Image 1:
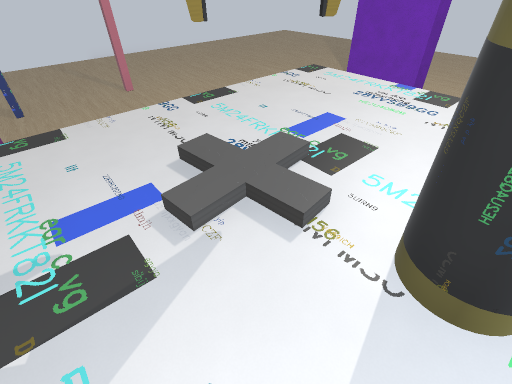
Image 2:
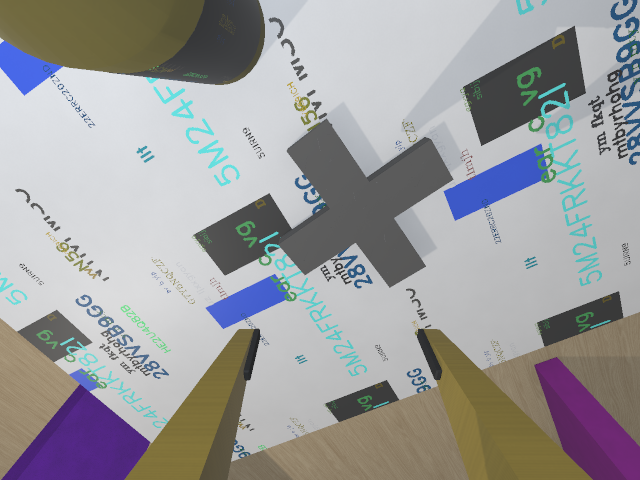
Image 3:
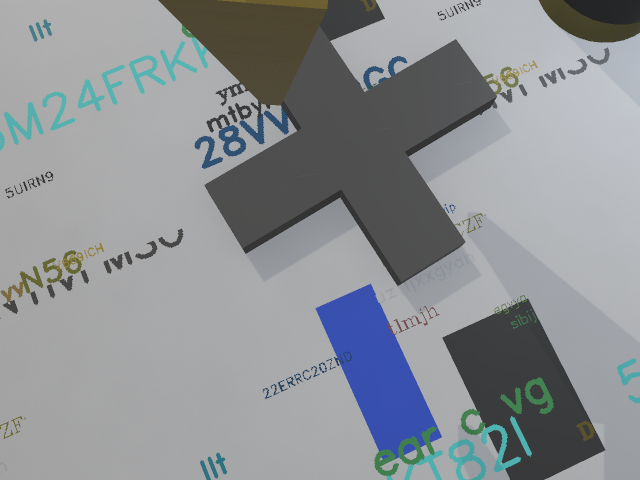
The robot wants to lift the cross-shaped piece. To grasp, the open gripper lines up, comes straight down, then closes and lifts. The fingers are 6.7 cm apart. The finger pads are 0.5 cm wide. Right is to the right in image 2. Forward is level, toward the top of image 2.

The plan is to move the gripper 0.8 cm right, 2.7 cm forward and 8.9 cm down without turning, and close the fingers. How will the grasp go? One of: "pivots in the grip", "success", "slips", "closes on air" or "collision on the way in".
collision on the way in

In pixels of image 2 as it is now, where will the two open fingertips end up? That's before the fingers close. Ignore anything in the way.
[291, 205] and [394, 206]

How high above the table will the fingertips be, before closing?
0.4 cm

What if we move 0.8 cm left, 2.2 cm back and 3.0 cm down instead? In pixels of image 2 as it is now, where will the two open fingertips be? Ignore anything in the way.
[257, 326] and [380, 326]

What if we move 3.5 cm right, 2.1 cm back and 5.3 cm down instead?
[334, 299] and [444, 299]

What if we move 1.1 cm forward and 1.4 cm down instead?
[263, 290] and [411, 291]

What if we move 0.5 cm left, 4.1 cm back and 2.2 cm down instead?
[263, 364] and [386, 364]

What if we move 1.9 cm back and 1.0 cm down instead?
[266, 349] and [406, 349]

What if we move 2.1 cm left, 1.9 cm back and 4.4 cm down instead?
[239, 306] and [355, 307]
